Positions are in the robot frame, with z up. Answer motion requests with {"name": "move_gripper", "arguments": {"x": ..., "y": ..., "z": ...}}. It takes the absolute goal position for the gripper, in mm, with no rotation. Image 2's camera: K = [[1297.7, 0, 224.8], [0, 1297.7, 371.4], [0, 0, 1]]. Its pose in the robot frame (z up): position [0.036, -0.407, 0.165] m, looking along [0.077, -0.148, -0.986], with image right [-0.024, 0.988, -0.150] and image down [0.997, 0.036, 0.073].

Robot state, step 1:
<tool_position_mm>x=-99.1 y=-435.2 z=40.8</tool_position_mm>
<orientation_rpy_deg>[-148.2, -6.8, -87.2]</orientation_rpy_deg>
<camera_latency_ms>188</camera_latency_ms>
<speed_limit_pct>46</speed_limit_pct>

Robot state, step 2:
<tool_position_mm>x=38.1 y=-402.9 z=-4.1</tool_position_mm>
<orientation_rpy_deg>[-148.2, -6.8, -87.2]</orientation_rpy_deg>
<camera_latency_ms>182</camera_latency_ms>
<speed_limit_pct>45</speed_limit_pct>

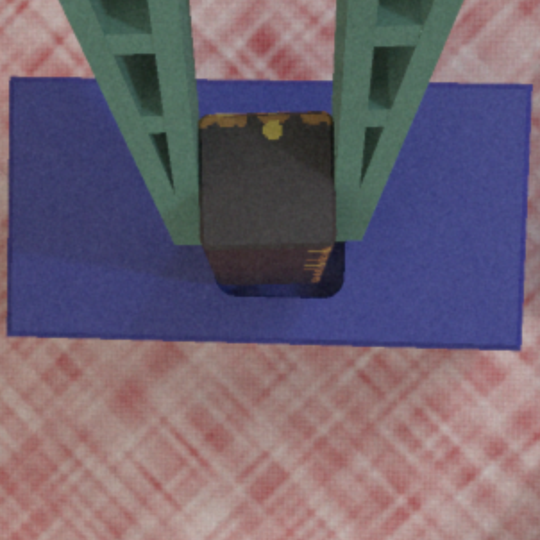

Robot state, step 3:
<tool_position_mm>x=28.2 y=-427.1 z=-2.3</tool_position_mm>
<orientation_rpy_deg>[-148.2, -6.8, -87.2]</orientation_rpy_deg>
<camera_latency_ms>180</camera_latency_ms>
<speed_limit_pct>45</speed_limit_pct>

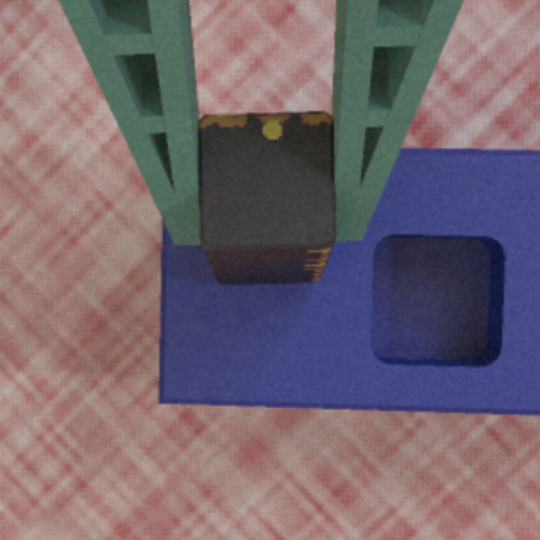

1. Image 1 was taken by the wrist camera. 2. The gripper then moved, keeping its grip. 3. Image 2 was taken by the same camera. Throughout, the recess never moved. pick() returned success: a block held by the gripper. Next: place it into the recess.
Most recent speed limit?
45%

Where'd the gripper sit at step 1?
x=-99.1 y=-435.2 z=40.8
